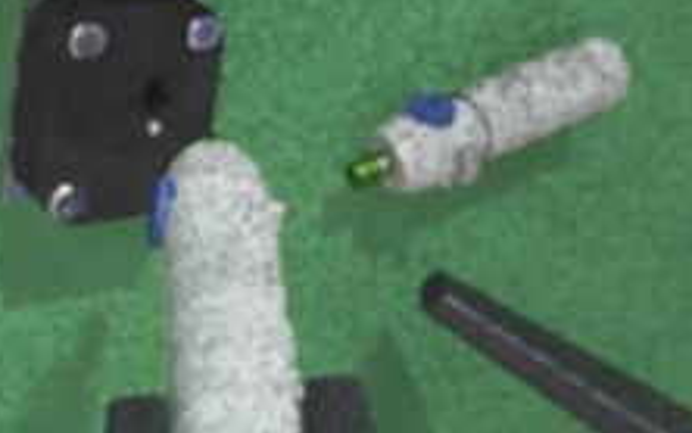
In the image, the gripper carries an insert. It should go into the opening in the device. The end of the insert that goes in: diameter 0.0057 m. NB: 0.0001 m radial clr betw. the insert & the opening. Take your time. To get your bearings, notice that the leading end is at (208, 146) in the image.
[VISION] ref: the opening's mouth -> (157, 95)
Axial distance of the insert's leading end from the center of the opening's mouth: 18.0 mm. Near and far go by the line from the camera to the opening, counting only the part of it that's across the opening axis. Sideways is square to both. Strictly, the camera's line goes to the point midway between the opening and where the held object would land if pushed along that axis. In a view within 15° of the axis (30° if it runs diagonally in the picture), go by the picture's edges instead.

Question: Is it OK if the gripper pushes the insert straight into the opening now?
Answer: No. Swing the insert's rear end 22° up in the image and 19° farther from the camera, pivoting on its leading end. Move the insert 2 mm up in the image. Then push it straight in.
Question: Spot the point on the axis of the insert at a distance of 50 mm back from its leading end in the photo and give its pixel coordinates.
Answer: (230, 357)
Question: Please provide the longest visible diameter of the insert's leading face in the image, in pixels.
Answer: 35 px
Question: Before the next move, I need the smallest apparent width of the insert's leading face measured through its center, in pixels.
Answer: 31 px
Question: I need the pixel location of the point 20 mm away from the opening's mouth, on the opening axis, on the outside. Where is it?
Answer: (219, 142)
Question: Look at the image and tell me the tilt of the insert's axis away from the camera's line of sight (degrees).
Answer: 31°
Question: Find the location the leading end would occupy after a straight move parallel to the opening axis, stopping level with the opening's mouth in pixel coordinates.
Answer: (153, 103)
